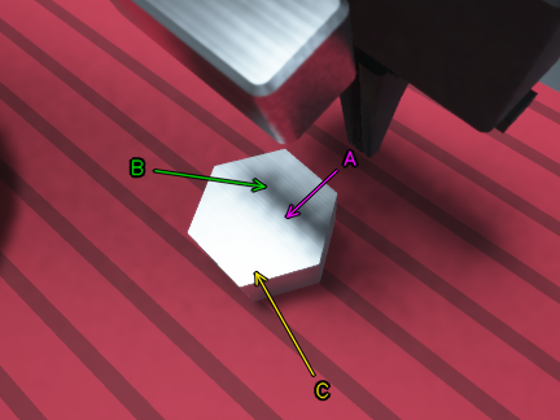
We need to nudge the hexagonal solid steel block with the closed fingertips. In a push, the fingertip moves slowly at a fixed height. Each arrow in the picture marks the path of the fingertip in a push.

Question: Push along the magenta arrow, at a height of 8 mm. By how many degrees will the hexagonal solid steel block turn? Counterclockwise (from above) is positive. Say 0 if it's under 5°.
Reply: 0
